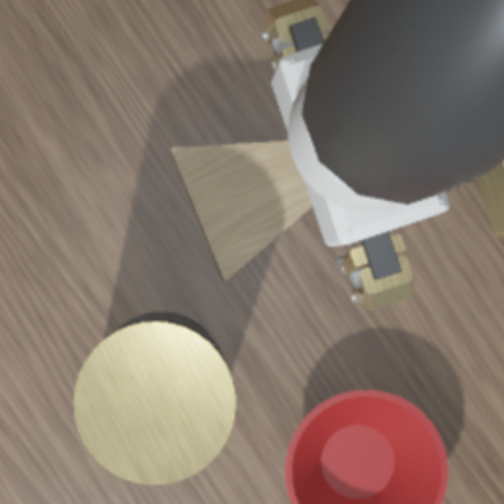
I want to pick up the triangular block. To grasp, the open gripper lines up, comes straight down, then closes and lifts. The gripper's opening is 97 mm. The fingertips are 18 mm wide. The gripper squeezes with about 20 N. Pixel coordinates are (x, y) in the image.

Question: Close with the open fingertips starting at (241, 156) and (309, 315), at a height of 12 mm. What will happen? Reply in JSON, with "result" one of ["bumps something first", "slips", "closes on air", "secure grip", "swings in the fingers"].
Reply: {"result": "bumps something first"}
